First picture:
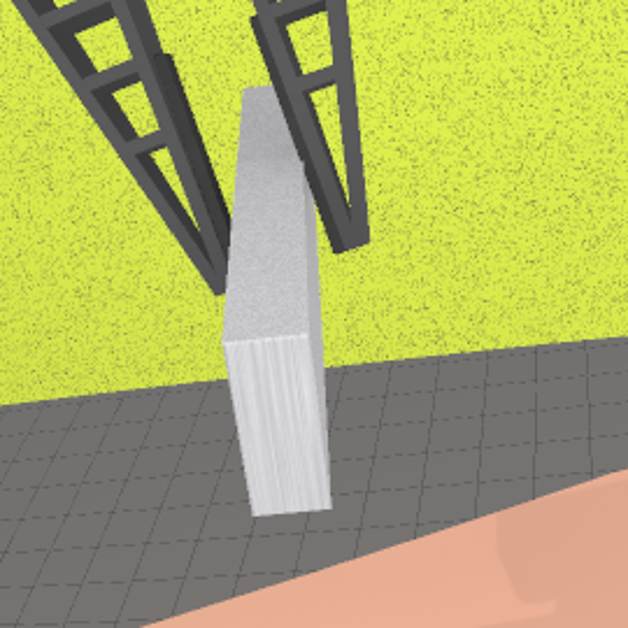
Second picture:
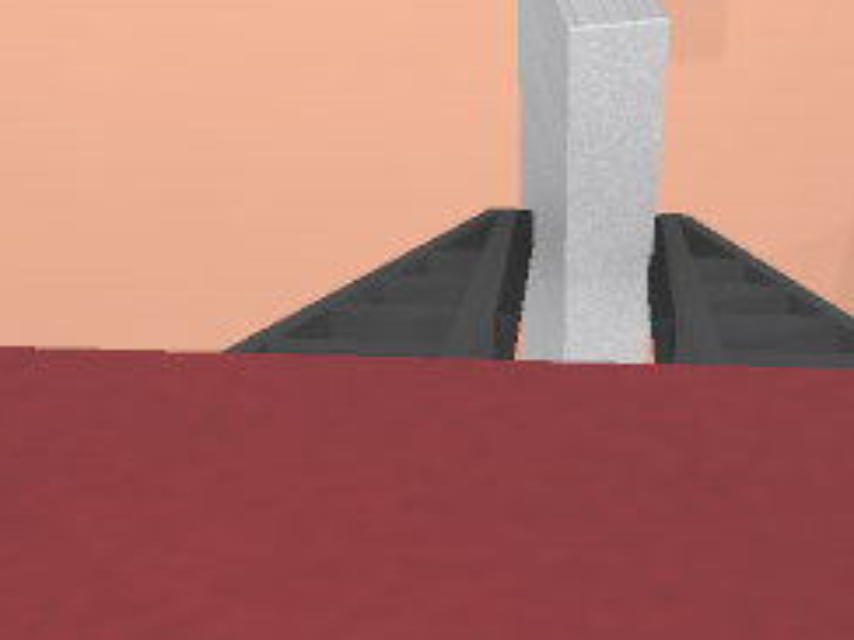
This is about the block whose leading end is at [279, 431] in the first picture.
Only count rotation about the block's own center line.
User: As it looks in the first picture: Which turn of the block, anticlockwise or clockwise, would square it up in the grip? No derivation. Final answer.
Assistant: Anticlockwise
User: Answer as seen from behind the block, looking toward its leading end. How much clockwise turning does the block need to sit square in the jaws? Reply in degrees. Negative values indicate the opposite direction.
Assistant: 15
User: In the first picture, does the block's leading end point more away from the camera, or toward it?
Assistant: Toward
